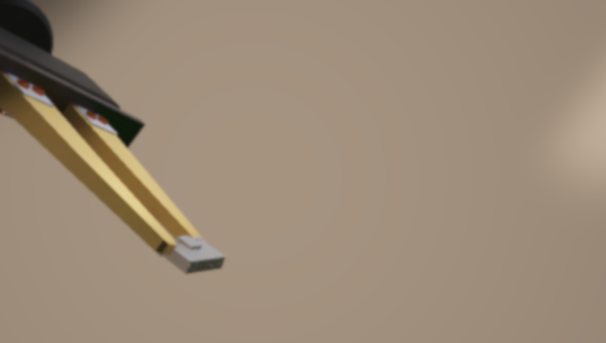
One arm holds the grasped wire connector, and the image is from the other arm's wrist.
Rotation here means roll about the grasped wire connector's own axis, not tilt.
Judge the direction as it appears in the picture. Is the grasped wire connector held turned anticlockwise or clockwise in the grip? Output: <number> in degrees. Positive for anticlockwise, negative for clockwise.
17
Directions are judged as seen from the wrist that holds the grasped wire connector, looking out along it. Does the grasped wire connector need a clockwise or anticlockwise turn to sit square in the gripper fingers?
anticlockwise
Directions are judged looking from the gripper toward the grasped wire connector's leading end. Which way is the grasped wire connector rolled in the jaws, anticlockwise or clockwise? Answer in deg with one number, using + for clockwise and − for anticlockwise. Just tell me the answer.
17
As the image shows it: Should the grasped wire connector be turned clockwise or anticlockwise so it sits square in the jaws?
clockwise
